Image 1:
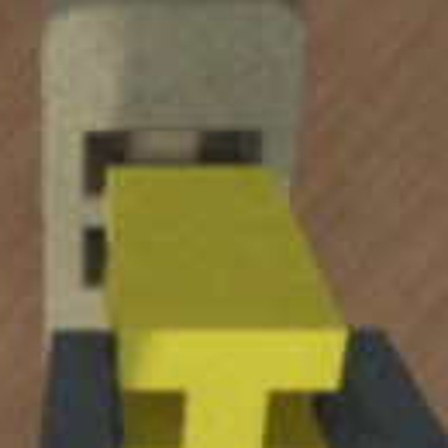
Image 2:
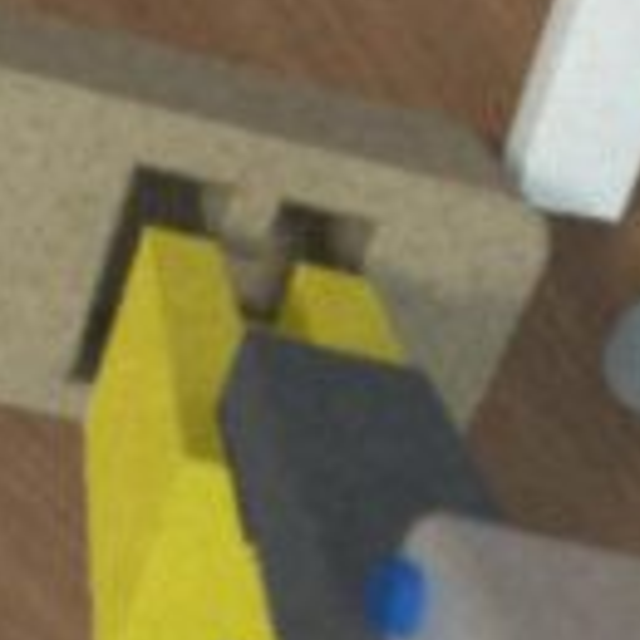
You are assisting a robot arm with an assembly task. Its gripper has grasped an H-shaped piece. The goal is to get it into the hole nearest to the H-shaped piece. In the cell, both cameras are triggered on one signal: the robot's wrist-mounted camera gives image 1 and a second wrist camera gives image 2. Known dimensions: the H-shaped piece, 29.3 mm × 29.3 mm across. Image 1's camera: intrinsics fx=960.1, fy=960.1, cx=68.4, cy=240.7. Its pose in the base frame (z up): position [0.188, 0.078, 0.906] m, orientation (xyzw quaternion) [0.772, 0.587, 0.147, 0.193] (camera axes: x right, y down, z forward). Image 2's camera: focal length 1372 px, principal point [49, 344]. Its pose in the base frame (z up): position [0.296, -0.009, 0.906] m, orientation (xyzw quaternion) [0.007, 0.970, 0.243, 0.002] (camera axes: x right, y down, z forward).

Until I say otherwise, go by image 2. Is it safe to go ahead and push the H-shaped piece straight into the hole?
Yes. It's lined up and straight, so slide it straight in.
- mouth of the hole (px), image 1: [170, 212]
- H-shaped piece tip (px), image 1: [183, 239]
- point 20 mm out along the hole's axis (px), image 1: [180, 262]
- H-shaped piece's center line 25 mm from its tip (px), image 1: [200, 310]
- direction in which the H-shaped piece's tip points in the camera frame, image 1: [0.00, -0.47, 0.88]
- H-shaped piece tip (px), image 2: [222, 352]
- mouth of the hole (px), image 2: [220, 307]
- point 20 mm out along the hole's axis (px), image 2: [238, 379]
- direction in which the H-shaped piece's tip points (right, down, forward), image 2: [0.00, -0.47, 0.88]
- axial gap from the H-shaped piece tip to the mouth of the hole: 10 mm
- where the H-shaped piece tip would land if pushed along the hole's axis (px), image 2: [214, 317]
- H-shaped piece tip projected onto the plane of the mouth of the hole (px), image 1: [178, 214]
